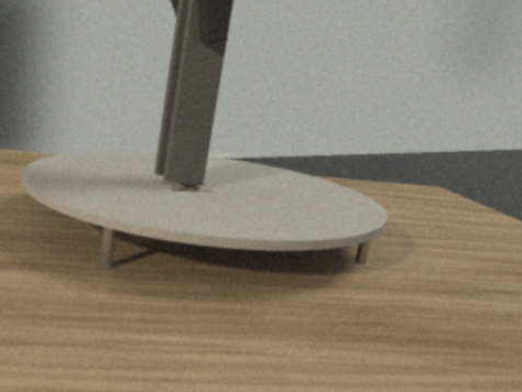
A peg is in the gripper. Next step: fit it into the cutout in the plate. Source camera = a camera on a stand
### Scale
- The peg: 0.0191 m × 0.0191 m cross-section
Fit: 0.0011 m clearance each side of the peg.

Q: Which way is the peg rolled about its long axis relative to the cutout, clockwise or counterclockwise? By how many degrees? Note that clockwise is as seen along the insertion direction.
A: 0 deg
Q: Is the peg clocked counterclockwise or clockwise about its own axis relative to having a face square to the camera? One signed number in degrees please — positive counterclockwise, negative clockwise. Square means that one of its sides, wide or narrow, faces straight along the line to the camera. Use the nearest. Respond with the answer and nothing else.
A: 21
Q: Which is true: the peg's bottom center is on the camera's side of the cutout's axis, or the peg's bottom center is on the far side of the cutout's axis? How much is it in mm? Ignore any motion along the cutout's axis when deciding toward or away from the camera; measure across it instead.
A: Can't tell exactly from this view: somewhere between 4.0 mm to the camera's side and 7.0 mm to the far side. A closer look or another angle would help.
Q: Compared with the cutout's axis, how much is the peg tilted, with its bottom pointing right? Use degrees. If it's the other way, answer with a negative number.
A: -2
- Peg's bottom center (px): x=178, y=178
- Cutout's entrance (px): x=187, y=186
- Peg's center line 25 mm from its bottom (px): x=186, y=128
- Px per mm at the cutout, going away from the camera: 0.4
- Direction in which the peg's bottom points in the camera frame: [-0.15, 0.96, 0.26]
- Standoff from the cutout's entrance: 2.9 mm
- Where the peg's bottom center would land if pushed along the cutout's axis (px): x=177, y=184
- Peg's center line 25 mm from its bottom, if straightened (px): x=184, y=128
